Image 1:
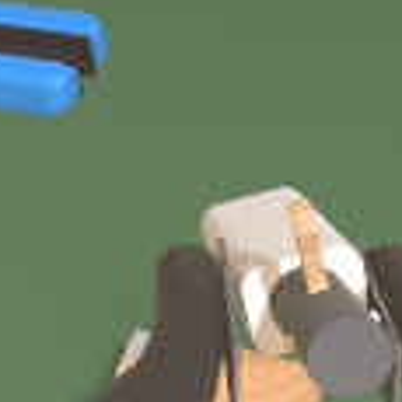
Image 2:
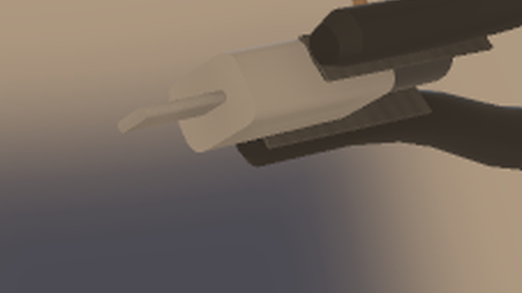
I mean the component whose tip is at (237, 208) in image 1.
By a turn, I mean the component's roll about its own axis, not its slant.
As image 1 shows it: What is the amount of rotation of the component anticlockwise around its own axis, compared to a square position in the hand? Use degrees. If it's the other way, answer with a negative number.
14
